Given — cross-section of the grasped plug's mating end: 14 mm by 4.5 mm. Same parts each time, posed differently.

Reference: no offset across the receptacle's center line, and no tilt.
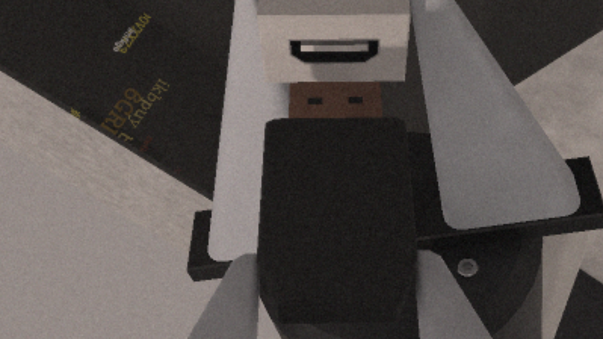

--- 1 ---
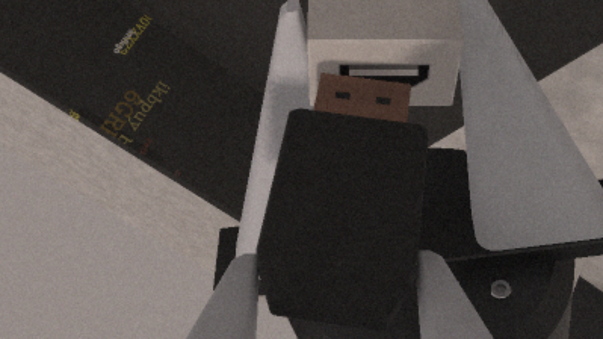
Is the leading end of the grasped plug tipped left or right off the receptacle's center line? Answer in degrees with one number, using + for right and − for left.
+9
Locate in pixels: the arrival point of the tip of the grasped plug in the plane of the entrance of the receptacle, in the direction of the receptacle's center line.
(364, 69)
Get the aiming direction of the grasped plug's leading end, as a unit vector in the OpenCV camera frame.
[0.13, -0.81, 0.58]

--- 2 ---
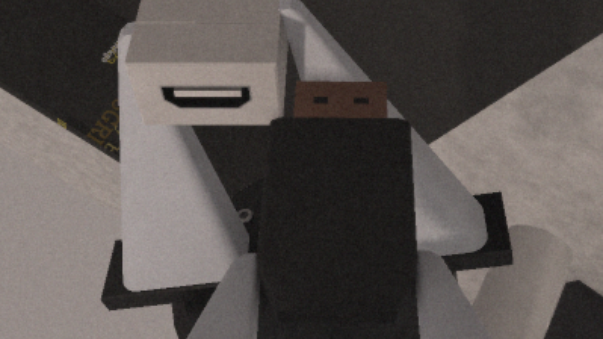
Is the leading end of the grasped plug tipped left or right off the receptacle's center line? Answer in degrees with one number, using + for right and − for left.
+1
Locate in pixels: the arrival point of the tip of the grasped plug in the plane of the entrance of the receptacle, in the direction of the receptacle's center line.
(341, 69)
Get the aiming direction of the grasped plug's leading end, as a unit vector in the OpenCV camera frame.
[0.00, -0.79, 0.61]

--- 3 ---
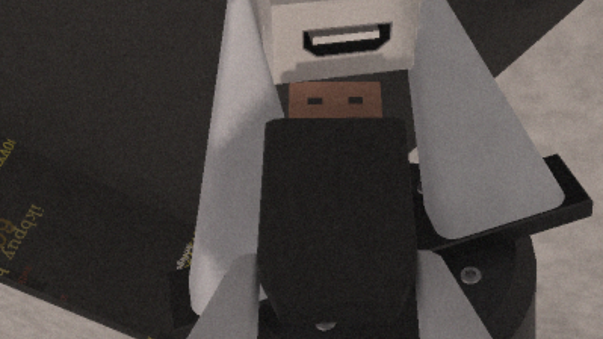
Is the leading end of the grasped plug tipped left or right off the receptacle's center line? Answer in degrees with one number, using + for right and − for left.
+15
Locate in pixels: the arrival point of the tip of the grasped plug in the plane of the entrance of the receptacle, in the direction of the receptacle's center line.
(324, 64)
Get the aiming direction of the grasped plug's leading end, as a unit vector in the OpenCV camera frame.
[-0.03, -0.79, 0.61]

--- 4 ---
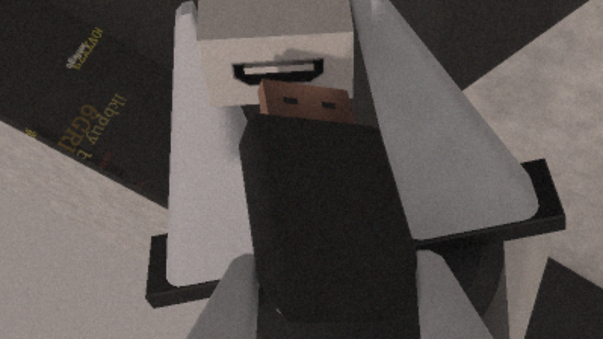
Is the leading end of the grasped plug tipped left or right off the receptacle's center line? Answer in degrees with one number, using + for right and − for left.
-6
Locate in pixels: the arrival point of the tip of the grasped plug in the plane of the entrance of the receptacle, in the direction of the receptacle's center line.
(299, 69)
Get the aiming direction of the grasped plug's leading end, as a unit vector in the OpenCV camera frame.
[-0.20, -0.78, 0.60]

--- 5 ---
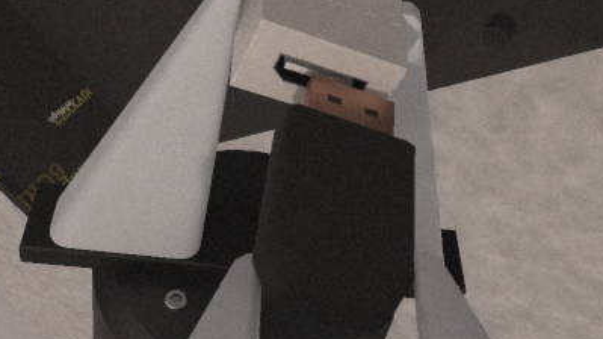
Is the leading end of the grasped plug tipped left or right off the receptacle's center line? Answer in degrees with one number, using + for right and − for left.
+5
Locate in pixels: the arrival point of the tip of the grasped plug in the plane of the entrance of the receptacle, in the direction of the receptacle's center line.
(348, 92)
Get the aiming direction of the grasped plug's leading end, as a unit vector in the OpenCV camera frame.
[0.05, -0.77, 0.64]

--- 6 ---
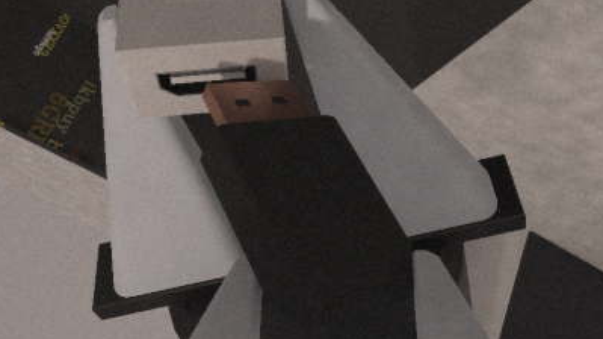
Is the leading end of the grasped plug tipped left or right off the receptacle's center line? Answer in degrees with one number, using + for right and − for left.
-20
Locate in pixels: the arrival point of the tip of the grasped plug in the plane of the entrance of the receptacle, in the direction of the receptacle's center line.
(243, 78)
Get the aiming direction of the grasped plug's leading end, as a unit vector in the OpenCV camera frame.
[-0.46, -0.77, 0.43]
